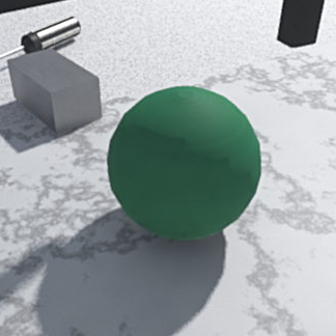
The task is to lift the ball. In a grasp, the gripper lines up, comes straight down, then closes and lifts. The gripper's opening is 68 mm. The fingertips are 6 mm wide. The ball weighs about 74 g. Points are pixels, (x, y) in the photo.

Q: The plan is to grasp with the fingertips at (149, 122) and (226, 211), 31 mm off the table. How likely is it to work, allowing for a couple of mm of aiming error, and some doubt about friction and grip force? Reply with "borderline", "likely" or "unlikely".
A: likely
